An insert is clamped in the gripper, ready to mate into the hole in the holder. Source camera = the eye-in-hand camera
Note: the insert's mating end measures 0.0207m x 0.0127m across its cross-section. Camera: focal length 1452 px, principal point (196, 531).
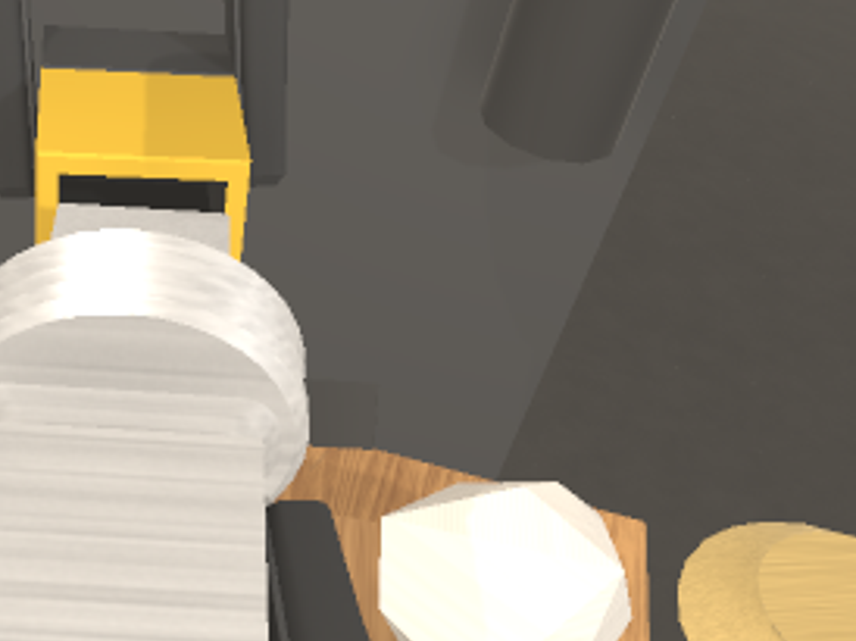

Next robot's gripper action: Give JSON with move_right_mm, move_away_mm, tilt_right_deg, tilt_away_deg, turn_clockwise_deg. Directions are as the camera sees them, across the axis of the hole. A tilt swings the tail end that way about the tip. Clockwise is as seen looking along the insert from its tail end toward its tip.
{"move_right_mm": 0.0, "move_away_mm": 0.0, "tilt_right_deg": 4, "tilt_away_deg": 2, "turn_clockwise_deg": 1}
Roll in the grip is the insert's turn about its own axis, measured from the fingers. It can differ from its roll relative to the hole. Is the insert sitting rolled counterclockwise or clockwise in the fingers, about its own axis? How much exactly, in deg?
clockwise, 2°
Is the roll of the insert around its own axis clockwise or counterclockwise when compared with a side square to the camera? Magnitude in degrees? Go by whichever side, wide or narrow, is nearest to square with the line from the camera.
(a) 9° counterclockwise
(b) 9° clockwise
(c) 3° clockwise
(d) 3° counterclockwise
d
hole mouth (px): (140, 225)
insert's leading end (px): (142, 253)
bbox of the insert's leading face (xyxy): [63, 203, 224, 300]
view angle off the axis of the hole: 28°
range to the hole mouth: 19.0 cm
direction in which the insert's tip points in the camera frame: [0.02, -0.62, 0.78]
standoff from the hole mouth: 7 mm
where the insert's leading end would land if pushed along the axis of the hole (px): (140, 225)
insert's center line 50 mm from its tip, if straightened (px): (156, 508)
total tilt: 5°
